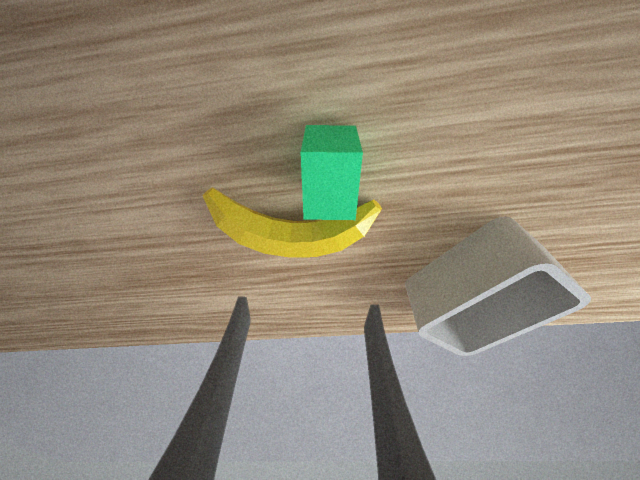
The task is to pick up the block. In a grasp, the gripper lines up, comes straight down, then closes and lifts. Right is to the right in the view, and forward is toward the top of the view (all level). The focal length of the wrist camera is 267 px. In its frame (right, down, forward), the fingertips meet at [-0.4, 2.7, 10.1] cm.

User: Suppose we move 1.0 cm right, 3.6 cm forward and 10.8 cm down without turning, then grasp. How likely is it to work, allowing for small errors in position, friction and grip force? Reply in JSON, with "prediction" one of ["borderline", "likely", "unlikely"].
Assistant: {"prediction": "borderline"}

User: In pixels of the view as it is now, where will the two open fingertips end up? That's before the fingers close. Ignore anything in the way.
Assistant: [295, 121] and [369, 127]

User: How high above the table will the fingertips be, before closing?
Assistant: 2.9 cm
